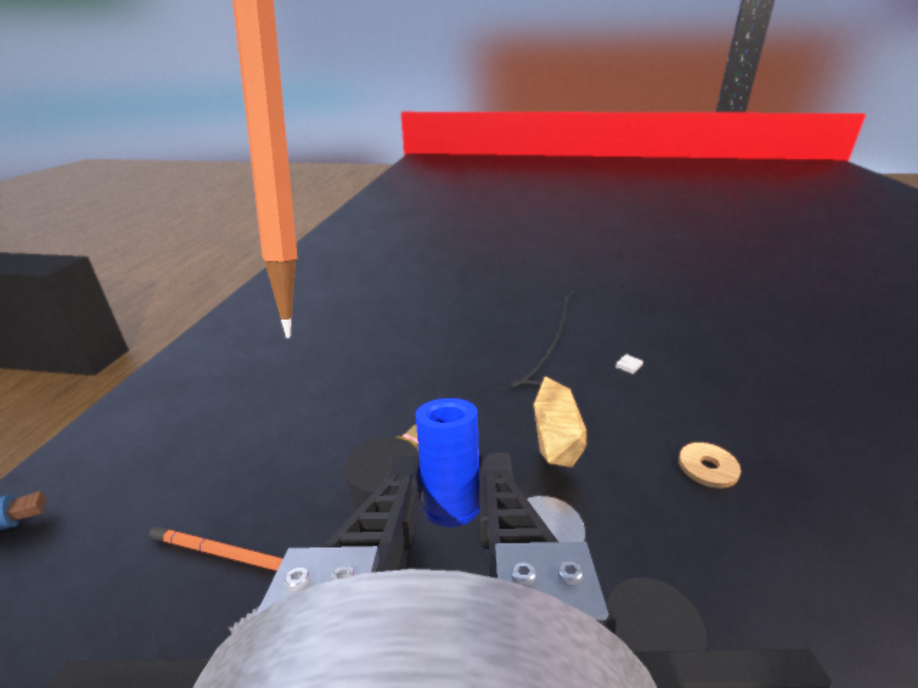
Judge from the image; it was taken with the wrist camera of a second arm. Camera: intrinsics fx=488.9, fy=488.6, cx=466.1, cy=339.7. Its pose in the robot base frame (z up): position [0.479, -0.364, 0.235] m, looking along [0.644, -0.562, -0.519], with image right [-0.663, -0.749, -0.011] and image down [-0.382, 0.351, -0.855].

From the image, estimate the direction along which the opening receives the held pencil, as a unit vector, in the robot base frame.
[-0.17, 0.11, -0.98]
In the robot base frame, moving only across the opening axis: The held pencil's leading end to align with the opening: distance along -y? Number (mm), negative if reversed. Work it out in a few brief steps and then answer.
Move right ≈ 36.3 mm, along [-0.48, -0.88, -0.02]
Move to the far side ≈ 1.7 mm, along [0.86, -0.46, -0.20]
y: 36.3 × -0.88 + 1.7 × -0.46 = -32.7 mm
=> 32.7
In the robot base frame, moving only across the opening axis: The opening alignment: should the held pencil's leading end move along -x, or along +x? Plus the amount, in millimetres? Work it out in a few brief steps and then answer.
Move right ≈ 36.3 mm, along [-0.48, -0.88, -0.02]
Move to the far side ≈ 1.7 mm, along [0.86, -0.46, -0.20]
x: 36.3 × -0.48 + 1.7 × 0.86 = -16.0 mm
=> -x, 16.0 mm
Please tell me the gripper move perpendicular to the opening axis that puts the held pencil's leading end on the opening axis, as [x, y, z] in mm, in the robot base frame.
[-15.9, -32.6, -1.0]
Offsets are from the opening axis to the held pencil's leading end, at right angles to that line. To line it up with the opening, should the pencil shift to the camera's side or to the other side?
the other side
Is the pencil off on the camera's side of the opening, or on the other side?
the camera's side
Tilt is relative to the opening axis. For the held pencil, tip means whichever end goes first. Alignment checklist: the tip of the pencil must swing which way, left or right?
right
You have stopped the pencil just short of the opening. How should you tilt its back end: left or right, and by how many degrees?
Left, 4°
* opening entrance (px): (446, 412)
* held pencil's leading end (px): (288, 337)
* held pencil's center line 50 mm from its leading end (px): (263, 98)
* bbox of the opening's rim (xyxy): [428, 404, 463, 420]
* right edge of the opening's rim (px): (463, 409)
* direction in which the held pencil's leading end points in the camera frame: [-0.02, 0.94, 0.33]
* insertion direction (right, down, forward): [0.04, 0.94, 0.34]
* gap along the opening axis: 26.1 mm
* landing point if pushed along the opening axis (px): (305, 435)
